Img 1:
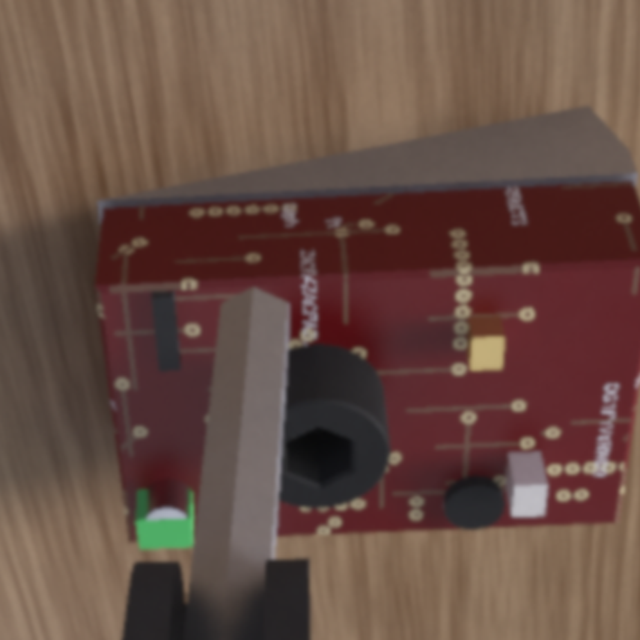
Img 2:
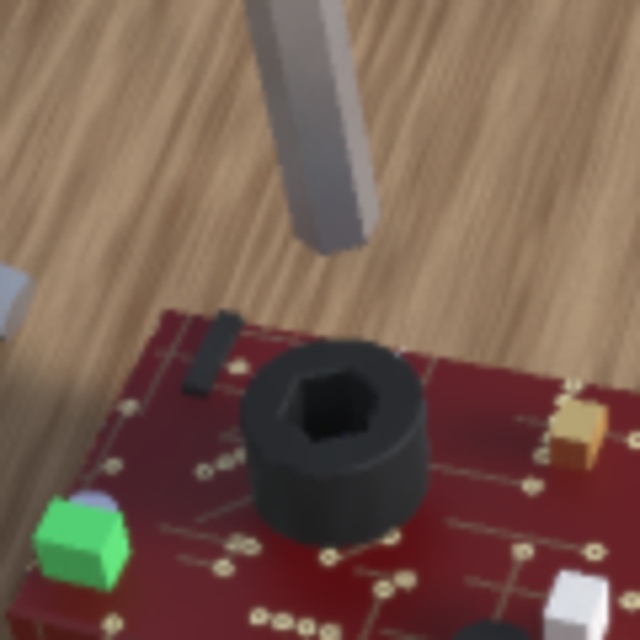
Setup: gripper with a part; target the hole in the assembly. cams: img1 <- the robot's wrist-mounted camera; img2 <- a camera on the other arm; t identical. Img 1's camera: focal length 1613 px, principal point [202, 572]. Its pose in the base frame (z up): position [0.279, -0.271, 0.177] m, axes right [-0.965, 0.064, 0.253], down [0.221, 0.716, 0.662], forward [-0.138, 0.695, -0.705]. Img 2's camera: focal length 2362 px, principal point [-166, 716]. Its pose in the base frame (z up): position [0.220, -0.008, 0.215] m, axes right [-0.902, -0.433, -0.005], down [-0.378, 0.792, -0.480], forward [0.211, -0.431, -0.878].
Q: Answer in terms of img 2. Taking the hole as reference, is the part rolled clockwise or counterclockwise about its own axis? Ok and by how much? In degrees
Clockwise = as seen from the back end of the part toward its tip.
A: 0 deg
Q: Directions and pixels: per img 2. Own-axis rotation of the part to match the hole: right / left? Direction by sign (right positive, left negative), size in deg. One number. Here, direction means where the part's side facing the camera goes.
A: 0
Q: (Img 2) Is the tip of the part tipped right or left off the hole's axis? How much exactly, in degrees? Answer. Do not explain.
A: Right, 4 deg
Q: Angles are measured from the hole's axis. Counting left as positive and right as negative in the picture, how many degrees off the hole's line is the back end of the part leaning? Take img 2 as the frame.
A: 4°
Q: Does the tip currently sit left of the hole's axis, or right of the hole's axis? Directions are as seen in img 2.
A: Right
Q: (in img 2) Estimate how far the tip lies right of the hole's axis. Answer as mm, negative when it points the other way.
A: 2.4
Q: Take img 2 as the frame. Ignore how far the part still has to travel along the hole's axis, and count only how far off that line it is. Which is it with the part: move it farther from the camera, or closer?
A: Move it closer to the camera, 22.1 mm.
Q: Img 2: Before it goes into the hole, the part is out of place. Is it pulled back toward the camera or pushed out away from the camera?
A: Pushed out
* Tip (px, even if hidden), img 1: [255, 316]
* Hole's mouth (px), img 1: [319, 457]
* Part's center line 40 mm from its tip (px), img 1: [232, 573]
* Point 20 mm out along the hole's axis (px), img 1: [326, 574]
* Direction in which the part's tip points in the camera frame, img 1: [0.08, -0.71, 0.70]
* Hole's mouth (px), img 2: [330, 402]
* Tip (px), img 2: [338, 229]
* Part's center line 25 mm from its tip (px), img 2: [298, 30]
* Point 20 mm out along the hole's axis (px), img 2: [313, 248]
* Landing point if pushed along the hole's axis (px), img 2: [338, 232]
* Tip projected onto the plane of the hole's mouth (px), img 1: [255, 313]
